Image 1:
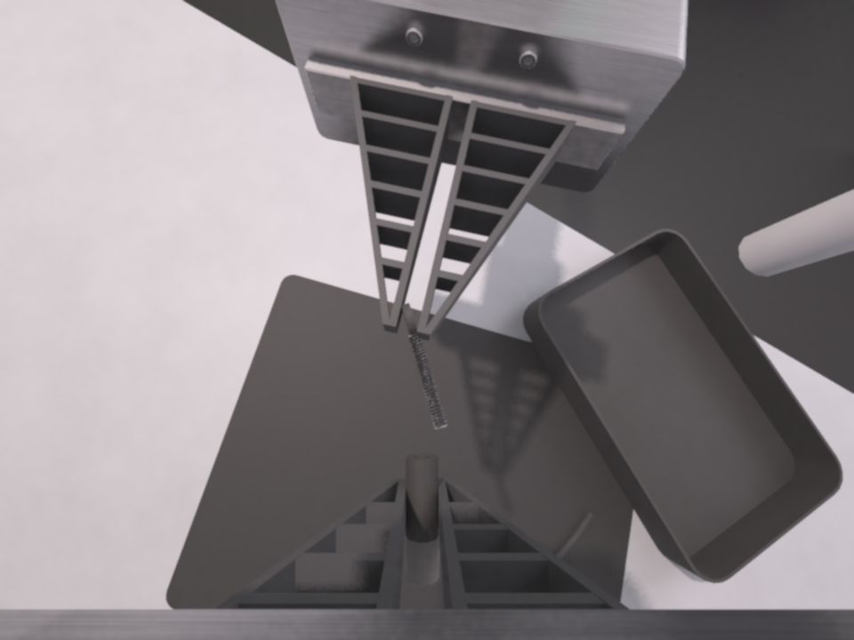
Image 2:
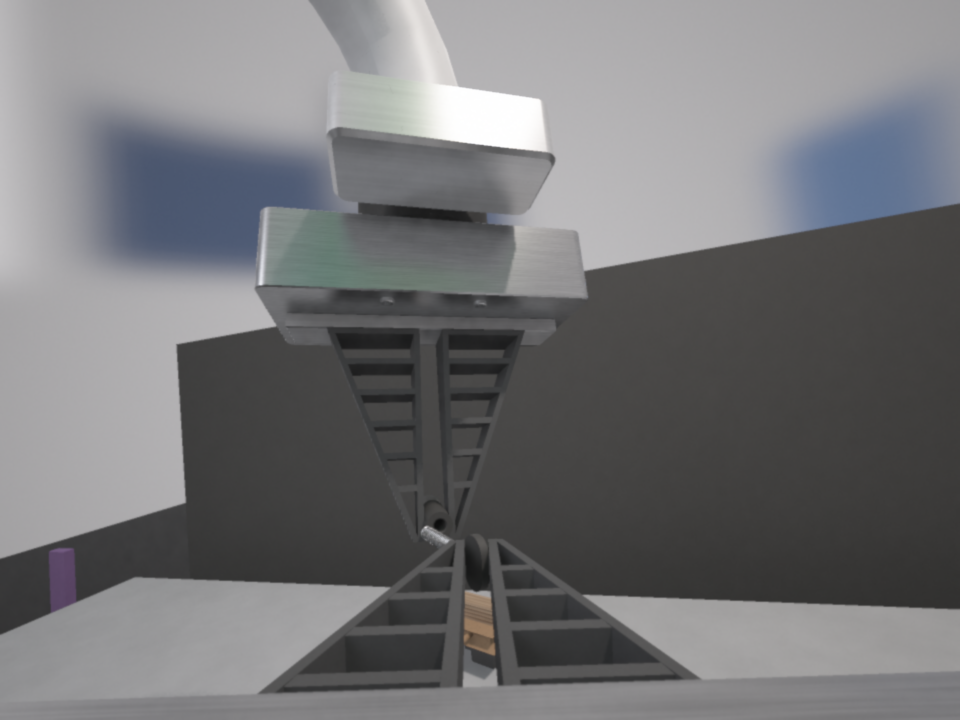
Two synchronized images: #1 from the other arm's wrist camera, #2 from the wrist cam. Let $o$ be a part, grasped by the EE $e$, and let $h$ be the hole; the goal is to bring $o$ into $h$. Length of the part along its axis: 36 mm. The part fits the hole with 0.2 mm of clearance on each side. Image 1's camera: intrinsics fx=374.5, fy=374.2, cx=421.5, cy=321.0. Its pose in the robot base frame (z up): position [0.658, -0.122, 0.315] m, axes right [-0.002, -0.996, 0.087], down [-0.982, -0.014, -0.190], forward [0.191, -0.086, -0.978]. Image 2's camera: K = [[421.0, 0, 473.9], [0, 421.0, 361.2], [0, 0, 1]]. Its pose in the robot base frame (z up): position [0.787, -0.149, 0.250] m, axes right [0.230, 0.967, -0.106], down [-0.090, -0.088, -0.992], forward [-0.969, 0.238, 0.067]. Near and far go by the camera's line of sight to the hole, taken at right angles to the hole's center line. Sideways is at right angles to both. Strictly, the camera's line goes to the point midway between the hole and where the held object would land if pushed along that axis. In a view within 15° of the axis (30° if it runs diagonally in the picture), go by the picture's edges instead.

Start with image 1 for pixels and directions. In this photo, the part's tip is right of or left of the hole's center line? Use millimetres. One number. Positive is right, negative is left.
5.4

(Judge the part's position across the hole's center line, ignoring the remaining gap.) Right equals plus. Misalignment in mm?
5.4 mm

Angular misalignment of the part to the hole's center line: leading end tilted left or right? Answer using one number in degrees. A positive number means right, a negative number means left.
16

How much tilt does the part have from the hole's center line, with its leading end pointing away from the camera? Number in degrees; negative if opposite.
1

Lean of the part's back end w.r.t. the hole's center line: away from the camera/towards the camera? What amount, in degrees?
1 degree towards
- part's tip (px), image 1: (441, 427)
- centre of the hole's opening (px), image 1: (422, 456)
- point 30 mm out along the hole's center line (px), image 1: (422, 348)
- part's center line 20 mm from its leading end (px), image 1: (421, 358)
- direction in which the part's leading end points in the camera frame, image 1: [0.28, 0.95, -0.15]
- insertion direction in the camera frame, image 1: [0.00, 0.99, -0.16]
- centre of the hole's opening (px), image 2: (439, 525)
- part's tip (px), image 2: (426, 532)
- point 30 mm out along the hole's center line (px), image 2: (456, 554)
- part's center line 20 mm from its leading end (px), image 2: (455, 549)
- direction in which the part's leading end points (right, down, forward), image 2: [-0.49, 0.12, 0.86]
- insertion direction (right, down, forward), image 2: [-0.23, 0.12, 0.97]
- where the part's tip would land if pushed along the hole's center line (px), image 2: (423, 526)
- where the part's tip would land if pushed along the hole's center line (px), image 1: (441, 456)
